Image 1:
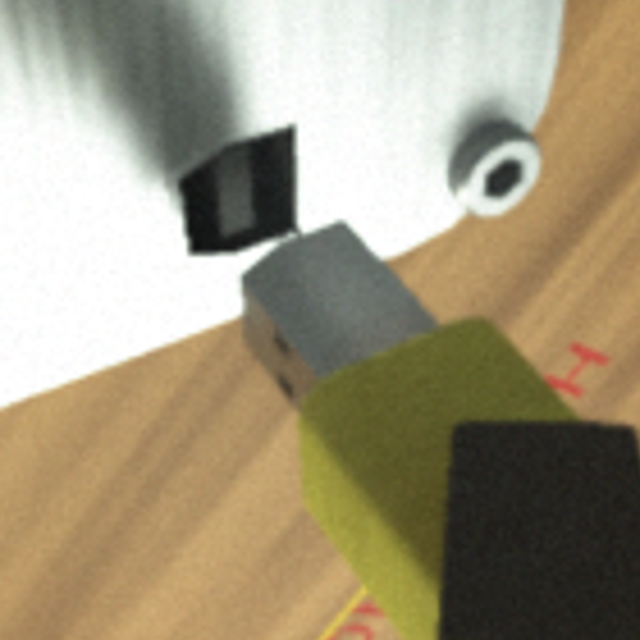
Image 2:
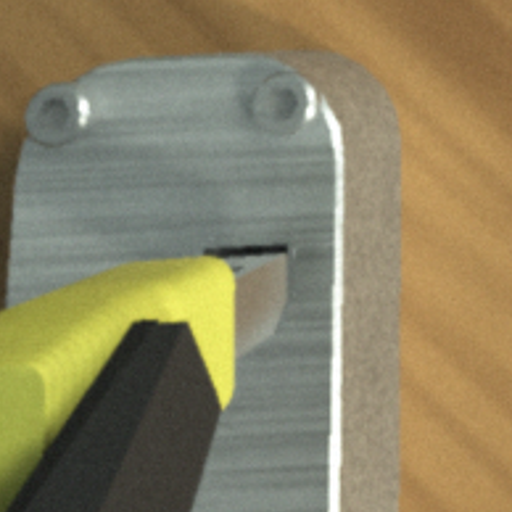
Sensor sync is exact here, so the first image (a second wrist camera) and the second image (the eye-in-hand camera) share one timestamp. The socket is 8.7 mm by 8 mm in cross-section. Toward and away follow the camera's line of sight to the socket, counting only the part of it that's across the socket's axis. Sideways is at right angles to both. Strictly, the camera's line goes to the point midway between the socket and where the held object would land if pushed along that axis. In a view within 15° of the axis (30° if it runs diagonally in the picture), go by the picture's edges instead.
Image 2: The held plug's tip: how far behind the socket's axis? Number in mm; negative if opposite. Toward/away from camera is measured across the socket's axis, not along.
-2.9

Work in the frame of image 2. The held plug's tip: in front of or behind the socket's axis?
In front
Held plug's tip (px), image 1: [292, 284]
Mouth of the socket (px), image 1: [241, 198]
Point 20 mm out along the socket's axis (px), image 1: [413, 406]
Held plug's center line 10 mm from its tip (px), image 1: [376, 388]
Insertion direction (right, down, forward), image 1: [-0.53, -0.64, 0.55]
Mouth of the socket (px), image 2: [244, 286]
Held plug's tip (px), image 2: [246, 295]
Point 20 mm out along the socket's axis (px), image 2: [114, 355]
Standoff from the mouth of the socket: 5.4 mm
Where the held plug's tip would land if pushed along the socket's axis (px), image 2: [273, 280]
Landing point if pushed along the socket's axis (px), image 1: [250, 233]
